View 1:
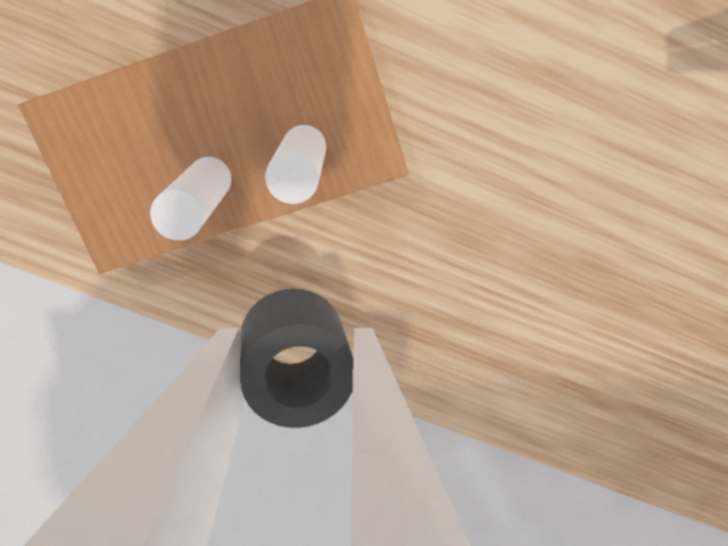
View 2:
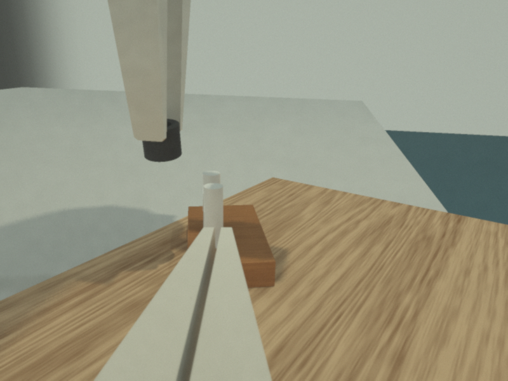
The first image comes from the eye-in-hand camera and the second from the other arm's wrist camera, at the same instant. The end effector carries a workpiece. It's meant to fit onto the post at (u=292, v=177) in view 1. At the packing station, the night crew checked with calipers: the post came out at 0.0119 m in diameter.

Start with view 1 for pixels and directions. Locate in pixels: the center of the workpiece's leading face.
[292, 336]

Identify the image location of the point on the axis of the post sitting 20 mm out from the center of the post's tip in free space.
[283, 200]

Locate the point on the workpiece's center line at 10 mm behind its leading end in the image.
[295, 356]

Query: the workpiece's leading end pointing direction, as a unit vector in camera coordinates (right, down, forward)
[-0.15, -0.33, 0.93]

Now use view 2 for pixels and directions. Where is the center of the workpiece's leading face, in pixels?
[163, 154]

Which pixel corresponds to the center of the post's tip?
[213, 186]

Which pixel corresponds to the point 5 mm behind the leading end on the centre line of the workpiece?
[162, 147]

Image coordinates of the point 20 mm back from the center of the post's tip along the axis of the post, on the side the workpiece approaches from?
[213, 153]

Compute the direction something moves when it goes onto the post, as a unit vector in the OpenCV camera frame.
[-0.02, 0.95, 0.32]

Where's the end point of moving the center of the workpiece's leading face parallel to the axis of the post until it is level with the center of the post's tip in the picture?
[164, 182]

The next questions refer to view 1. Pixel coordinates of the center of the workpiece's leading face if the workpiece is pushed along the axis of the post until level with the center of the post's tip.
[298, 305]

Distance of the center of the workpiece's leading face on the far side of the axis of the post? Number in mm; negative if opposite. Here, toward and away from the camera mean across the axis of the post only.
29

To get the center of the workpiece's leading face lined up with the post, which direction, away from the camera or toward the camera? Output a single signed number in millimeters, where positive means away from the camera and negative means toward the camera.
-29

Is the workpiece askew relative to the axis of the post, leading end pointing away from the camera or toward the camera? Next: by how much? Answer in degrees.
away, 3 deg

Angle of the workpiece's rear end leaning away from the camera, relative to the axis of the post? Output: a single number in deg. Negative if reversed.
-3

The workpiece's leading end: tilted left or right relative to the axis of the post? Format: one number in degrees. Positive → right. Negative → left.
-8

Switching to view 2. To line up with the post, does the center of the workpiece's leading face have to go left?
no

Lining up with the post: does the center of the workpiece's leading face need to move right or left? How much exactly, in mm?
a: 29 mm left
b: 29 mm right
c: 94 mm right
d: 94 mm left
b
